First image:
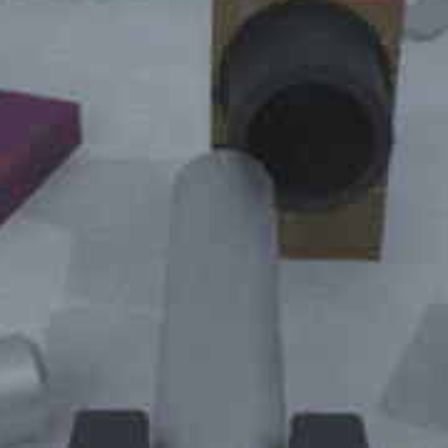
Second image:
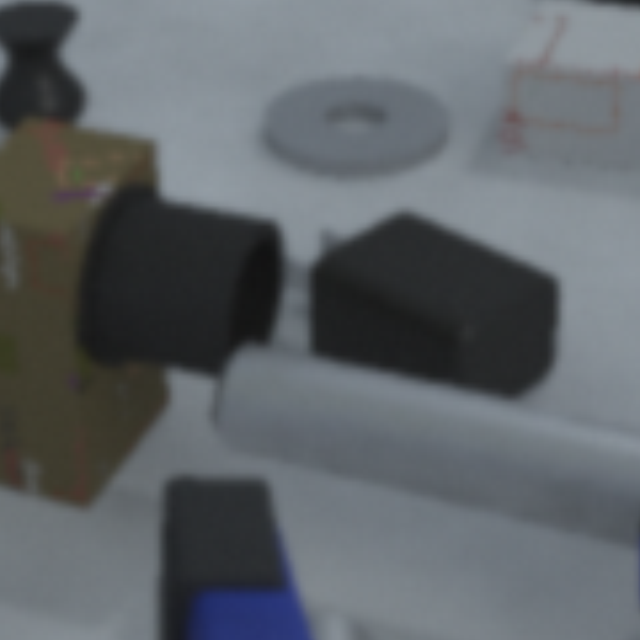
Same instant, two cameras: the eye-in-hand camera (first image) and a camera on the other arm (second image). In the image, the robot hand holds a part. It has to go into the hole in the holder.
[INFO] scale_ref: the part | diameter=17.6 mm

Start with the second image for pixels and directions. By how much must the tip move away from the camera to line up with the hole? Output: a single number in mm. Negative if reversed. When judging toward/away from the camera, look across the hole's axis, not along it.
6.5

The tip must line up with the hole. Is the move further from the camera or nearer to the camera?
further

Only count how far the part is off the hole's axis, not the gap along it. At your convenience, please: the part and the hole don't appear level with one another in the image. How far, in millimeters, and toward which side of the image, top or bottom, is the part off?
Toward the bottom, 15.8 mm
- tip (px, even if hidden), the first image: [223, 190]
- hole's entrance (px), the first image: [310, 142]
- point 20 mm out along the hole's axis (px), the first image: [316, 200]
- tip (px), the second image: [228, 394]
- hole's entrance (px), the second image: [255, 302]
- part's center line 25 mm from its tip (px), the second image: [374, 427]
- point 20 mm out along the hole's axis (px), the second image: [369, 325]
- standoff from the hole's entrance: 1.2 mm
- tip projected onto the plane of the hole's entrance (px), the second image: [221, 392]
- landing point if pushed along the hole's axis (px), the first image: [223, 186]
